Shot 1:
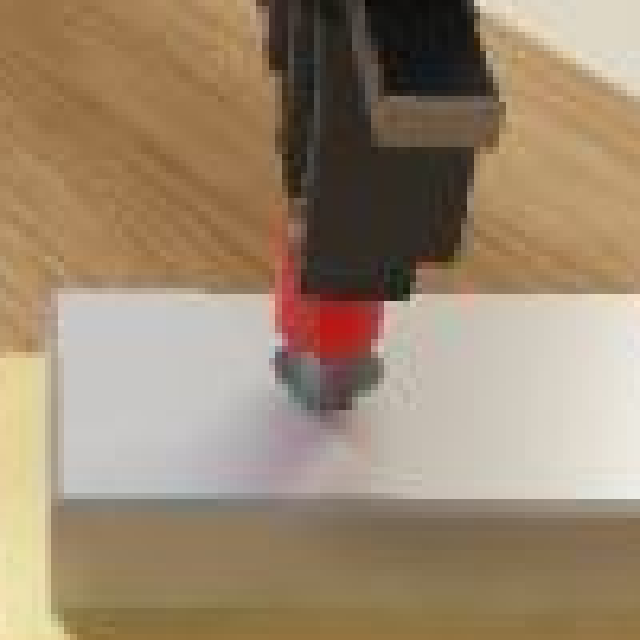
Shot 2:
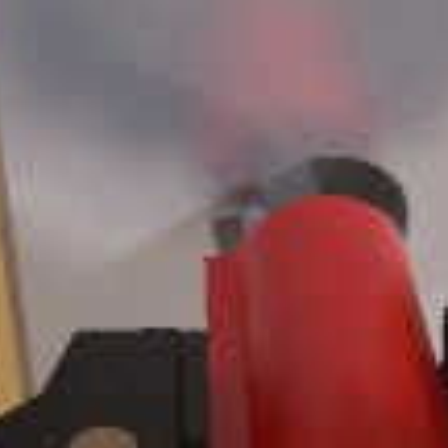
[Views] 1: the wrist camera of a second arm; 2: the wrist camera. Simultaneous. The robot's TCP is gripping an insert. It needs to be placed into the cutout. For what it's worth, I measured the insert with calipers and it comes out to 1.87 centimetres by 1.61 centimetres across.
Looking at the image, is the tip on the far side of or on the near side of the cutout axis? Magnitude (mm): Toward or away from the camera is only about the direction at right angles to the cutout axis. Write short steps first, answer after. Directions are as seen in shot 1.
Shot 1: tip at (327, 326), cutout at (327, 364)
Shot 2: tip at (319, 264), cutout at (325, 228)
Let g be the gap along the axis, d the offset away from shot 1's camera, and s the offset to the right in shot 1
s ≈ -0.7 mm
In shot 1 it looks 5.6 mm out along the axis: 0.81 g + 0.59 d = 5.6
In shot 2 it looks -1.3 mm across the axis (right is positive): 0.95 d - 0.32 s = -1.3
Solving: g = 8.1 mm, d = -1.6 mm
So: near side, 1.6 mm
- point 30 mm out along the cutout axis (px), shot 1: (346, 196)
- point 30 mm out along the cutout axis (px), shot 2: (362, 411)
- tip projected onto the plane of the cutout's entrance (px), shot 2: (311, 221)
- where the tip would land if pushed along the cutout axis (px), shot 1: (322, 370)
